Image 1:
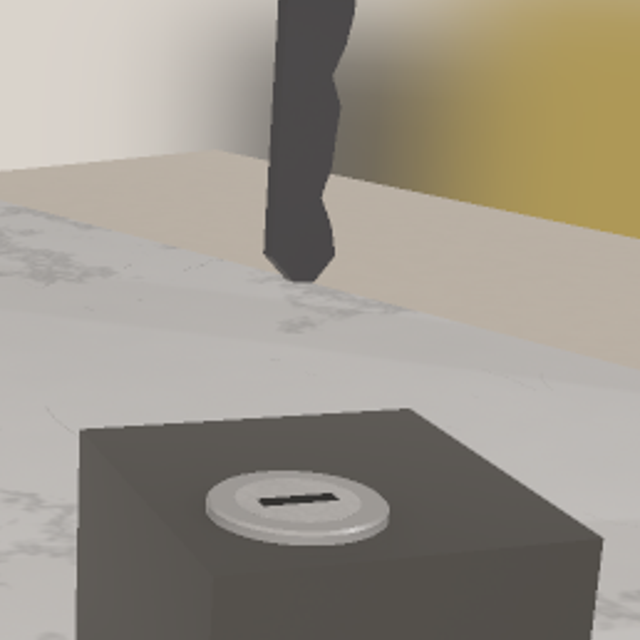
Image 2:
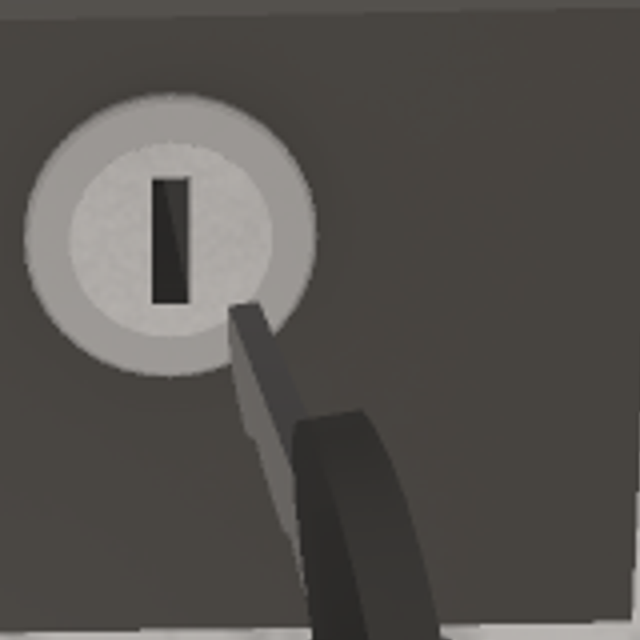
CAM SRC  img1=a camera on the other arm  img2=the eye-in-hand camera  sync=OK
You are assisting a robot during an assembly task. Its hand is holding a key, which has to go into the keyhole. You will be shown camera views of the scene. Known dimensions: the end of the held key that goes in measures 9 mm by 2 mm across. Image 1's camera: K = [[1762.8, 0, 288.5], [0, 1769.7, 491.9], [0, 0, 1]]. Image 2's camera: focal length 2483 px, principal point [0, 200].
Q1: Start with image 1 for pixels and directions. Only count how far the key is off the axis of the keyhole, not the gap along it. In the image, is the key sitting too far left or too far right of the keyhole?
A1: Left

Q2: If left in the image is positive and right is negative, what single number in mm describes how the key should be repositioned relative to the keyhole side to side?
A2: -1.4 mm

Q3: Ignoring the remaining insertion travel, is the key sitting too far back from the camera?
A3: Yes.

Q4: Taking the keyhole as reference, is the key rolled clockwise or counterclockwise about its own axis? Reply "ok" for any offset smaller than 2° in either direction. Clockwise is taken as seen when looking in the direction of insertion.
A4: Counterclockwise

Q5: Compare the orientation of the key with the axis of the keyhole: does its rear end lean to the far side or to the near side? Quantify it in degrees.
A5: 3° to the far side

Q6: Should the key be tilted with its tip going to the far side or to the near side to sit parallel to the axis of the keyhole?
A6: Far side
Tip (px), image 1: [300, 280]
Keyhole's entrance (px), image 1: [298, 499]
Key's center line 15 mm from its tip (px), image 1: [308, 147]
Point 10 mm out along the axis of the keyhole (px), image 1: [303, 418]
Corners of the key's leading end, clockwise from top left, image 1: [285, 279], [305, 278], [314, 282], [294, 282]
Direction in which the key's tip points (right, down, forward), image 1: [-0.06, 0.96, 0.28]
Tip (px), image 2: [245, 352]
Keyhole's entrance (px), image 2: [171, 240]
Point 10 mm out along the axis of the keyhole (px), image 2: [179, 281]
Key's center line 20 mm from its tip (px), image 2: [294, 478]
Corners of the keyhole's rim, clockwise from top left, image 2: [151, 177], [189, 176], [189, 303], [152, 303]
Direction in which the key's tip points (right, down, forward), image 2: [-0.04, -0.29, 0.95]
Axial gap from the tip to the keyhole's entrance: 25.5 mm
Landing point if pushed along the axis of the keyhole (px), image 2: [215, 238]
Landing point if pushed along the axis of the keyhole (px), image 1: [286, 490]
